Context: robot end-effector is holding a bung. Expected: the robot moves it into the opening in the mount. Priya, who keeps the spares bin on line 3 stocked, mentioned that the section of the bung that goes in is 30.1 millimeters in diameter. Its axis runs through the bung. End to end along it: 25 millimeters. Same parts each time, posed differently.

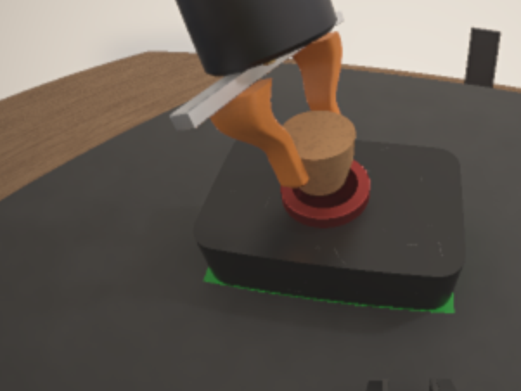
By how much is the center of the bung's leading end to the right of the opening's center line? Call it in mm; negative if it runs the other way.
-1.8

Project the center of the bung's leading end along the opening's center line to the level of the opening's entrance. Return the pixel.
[320, 181]

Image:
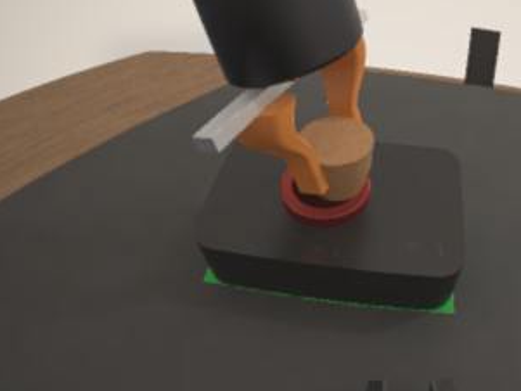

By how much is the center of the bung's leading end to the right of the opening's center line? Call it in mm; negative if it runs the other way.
6.1

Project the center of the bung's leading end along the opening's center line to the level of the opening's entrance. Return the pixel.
[338, 183]

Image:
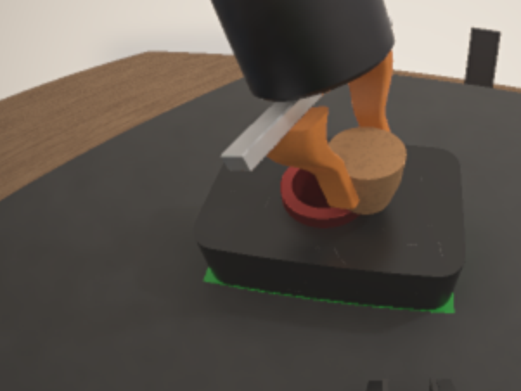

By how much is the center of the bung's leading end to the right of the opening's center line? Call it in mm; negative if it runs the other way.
18.0

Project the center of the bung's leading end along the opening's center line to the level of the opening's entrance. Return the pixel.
[364, 195]

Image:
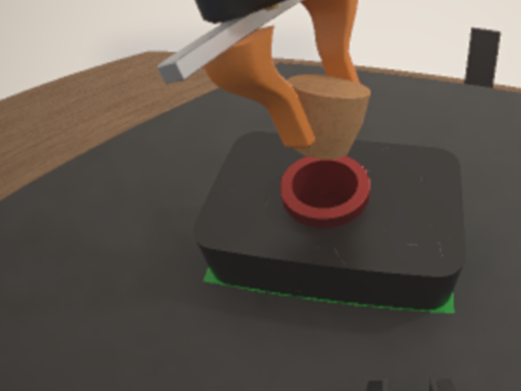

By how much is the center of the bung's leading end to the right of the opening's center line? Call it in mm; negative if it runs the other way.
-0.8

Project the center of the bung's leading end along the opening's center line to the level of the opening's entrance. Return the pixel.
[323, 193]

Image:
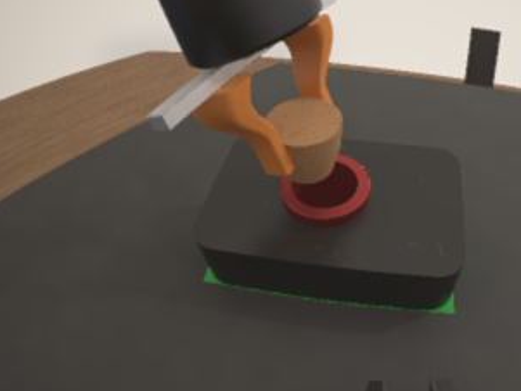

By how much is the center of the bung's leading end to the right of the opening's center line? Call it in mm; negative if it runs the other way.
-6.9

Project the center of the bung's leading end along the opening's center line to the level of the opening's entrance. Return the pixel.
[309, 179]
